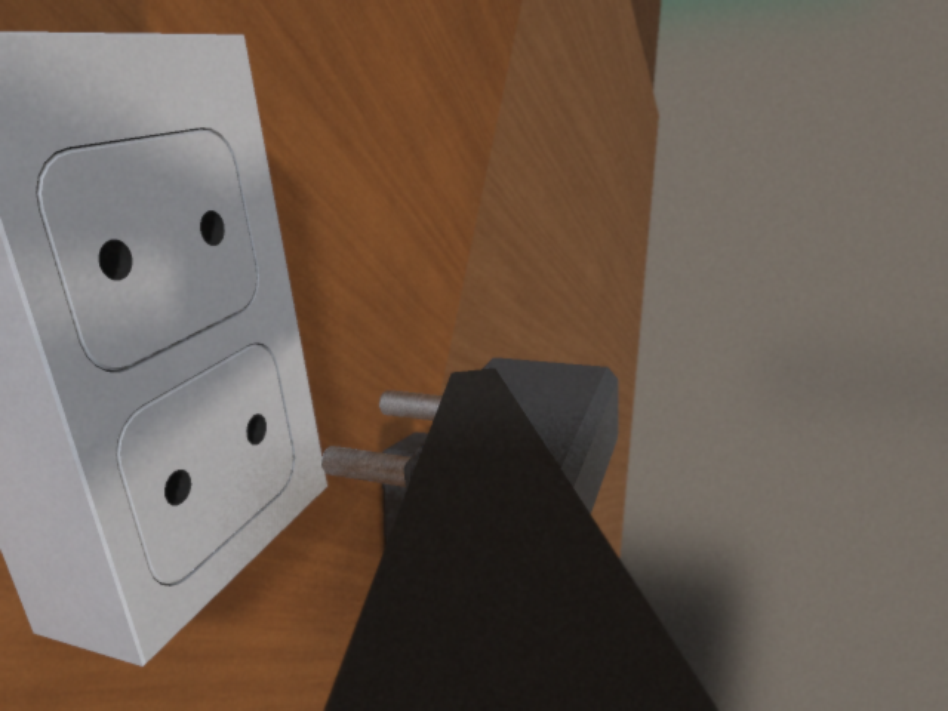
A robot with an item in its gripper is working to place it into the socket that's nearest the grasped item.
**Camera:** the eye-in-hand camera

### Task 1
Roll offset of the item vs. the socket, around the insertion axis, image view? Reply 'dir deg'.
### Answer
ccw 2.2

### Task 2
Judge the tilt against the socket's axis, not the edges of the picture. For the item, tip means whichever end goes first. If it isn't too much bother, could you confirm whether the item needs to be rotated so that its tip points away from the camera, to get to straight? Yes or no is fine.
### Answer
Yes

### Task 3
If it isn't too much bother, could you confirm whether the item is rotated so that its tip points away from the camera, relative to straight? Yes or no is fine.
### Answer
No

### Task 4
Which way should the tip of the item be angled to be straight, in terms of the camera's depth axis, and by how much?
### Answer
Away from the camera, 1.6°

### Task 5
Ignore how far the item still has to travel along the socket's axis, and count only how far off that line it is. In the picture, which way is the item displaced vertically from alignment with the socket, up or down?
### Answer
Up

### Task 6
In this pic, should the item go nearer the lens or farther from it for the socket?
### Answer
Nearer

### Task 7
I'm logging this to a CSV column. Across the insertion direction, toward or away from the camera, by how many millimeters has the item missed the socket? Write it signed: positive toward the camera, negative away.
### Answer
-8.8

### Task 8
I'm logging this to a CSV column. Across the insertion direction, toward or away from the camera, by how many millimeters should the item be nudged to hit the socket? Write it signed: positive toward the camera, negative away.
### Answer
8.8
